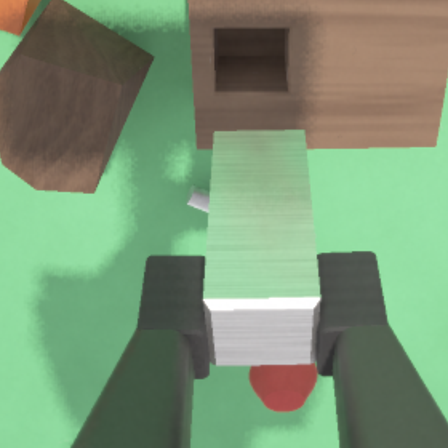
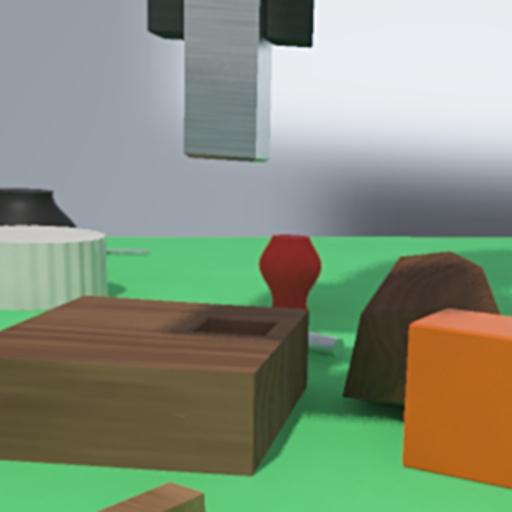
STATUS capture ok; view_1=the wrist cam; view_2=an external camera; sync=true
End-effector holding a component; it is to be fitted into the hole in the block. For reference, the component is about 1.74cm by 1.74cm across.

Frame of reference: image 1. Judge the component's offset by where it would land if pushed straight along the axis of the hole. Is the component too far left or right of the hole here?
right

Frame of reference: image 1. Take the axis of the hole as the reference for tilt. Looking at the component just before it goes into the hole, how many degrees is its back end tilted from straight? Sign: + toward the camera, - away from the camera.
-2°

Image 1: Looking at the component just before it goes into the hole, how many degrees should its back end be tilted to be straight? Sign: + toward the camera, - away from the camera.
+2°

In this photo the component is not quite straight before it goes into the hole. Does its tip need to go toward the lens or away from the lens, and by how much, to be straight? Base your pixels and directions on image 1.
Away from the lens, 2°

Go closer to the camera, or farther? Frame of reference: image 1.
Farther.

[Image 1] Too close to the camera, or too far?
Too close.
